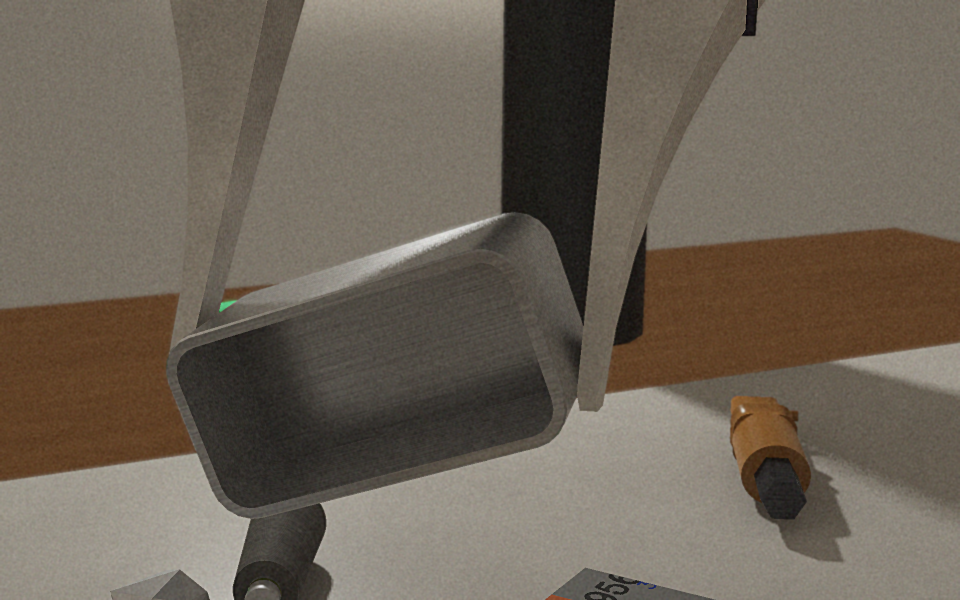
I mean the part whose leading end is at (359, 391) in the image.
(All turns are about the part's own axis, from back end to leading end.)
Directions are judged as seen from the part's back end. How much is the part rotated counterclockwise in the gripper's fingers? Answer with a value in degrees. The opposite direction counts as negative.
-20
